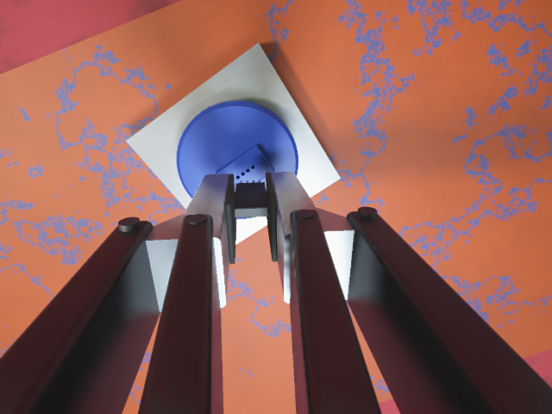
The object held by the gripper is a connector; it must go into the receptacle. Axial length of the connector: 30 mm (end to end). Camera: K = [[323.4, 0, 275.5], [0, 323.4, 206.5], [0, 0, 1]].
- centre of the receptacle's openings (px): [245, 172]
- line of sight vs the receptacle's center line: 18 deg
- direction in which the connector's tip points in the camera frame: [-0.08, -0.41, 0.91]
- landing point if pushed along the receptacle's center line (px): [250, 178]
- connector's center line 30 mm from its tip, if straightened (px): [251, 211]
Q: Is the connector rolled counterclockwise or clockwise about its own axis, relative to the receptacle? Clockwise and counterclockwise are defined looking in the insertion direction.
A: clockwise
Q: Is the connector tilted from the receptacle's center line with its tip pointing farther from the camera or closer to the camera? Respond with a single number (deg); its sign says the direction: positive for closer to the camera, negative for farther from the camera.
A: 0
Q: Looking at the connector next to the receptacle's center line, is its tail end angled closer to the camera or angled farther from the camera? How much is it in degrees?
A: 0 deg
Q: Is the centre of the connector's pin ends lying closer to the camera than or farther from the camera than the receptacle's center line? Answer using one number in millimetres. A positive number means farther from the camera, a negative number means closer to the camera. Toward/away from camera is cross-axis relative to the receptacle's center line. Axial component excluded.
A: 2.8
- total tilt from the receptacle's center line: 0 deg
